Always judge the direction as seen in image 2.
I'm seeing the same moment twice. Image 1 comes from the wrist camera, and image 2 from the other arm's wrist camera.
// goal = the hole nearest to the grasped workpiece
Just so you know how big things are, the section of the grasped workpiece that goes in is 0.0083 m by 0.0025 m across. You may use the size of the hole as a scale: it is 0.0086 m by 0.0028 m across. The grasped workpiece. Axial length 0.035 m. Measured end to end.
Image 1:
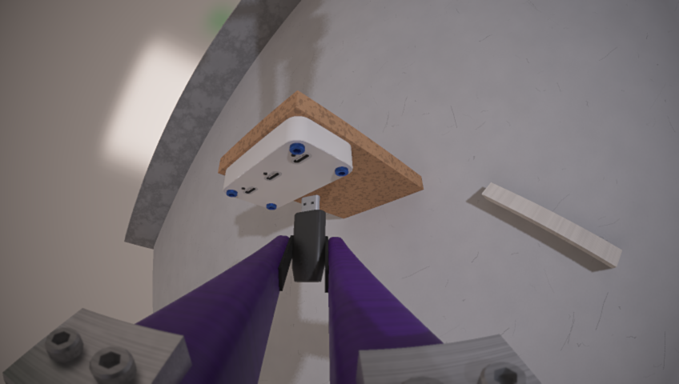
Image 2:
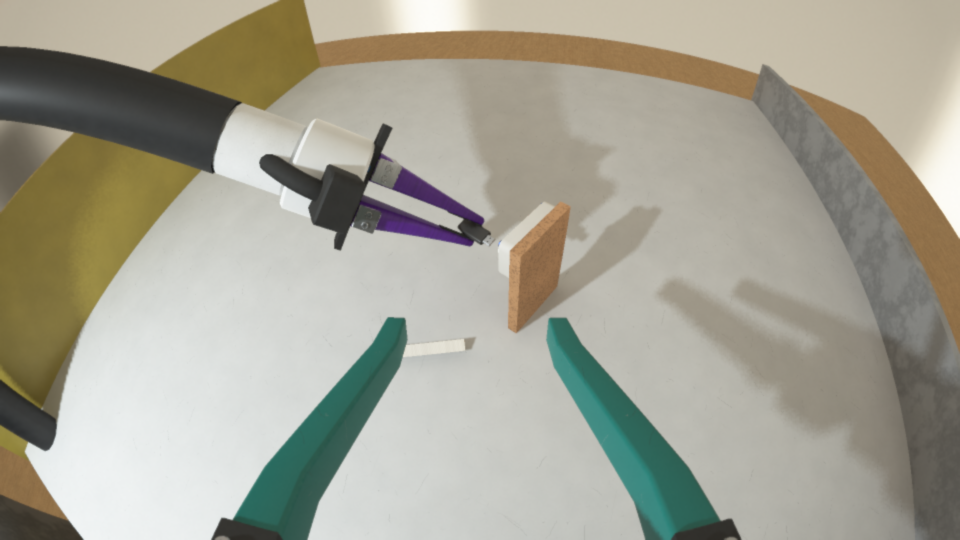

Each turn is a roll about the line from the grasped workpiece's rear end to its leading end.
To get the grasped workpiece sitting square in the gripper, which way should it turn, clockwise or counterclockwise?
counterclockwise
